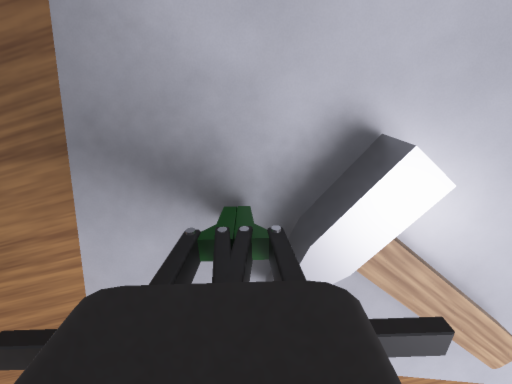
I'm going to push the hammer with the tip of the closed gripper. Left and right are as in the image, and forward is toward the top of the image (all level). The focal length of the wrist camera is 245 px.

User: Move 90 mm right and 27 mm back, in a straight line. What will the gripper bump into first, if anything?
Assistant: The hammer

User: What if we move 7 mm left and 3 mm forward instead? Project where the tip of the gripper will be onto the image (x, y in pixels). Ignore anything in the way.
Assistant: [225, 210]
